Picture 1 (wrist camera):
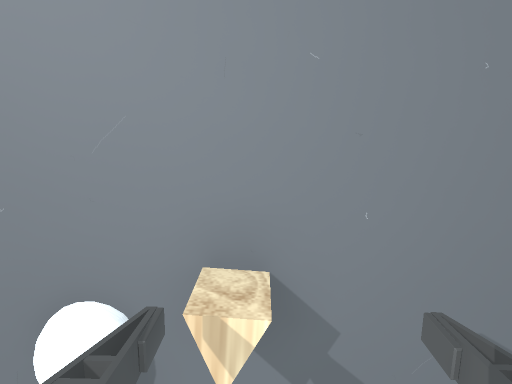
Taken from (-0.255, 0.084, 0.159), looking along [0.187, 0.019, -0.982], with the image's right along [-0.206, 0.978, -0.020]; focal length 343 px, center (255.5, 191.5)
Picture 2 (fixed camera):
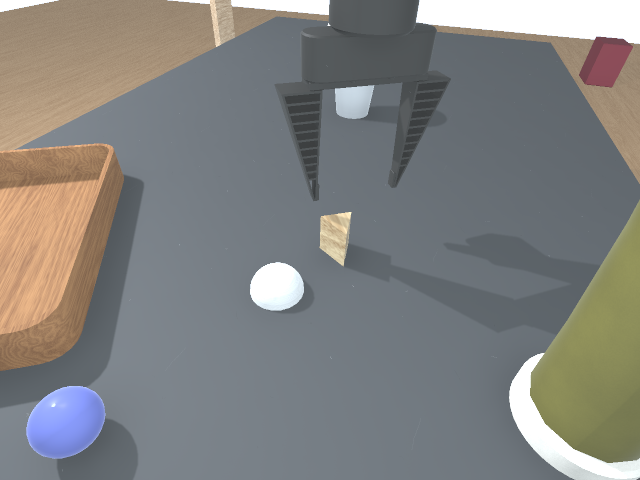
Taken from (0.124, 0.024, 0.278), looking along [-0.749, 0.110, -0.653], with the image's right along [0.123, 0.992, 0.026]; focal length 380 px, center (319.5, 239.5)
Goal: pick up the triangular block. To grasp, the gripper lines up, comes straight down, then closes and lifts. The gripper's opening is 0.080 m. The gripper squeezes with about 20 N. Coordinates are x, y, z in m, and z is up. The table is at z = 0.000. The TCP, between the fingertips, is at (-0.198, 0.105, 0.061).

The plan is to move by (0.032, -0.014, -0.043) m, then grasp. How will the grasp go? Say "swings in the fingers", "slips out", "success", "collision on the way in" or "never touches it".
success
